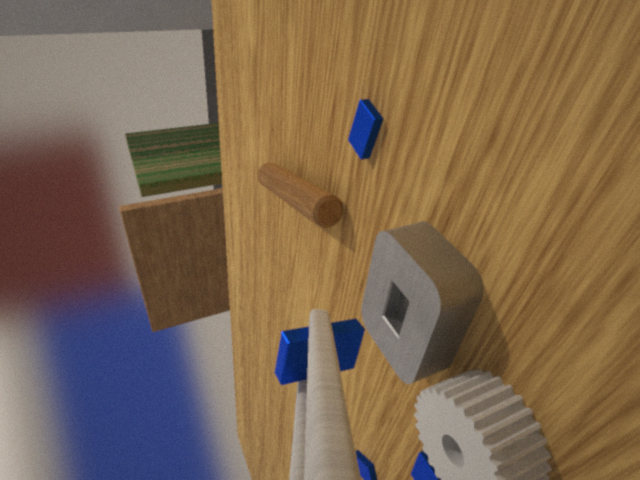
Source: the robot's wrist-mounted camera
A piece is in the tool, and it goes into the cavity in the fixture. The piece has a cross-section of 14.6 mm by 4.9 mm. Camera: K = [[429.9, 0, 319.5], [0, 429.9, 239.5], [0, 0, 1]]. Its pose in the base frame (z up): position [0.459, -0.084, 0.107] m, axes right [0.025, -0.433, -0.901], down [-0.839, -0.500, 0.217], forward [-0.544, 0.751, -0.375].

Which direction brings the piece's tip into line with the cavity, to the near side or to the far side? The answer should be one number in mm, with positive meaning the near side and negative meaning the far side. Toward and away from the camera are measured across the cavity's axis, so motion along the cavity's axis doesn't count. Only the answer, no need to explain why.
-40.2

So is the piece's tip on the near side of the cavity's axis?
Yes

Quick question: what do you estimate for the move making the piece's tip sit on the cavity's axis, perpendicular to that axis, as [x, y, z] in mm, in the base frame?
[-26.5, 30.9, 0.0]

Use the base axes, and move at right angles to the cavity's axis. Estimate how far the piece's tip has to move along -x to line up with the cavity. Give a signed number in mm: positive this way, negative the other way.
+26.5

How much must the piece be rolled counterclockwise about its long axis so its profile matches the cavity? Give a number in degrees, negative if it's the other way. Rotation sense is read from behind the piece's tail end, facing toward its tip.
-9

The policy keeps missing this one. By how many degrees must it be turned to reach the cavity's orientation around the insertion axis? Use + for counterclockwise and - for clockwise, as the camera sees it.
-9°

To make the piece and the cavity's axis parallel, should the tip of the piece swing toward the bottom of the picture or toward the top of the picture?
Up

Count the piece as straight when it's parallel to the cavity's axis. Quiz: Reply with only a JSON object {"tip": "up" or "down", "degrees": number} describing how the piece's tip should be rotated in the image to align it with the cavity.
{"tip": "up", "degrees": 7}

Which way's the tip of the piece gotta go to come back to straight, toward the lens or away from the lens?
Toward

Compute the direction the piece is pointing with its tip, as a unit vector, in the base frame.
[-0.19, 0.00, -0.98]

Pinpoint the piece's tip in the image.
[356, 343]

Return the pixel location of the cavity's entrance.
[394, 309]

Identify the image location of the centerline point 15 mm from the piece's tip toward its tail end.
[310, 352]

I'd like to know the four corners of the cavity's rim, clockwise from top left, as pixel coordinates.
[391, 281], [408, 301], [397, 336], [382, 316]

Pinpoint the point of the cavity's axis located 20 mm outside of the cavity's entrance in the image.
[352, 323]

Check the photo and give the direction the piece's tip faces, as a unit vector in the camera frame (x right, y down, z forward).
[0.88, -0.06, 0.47]

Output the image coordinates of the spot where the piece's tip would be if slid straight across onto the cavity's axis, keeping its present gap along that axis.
[310, 337]

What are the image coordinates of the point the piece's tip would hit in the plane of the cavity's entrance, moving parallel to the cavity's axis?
[458, 307]
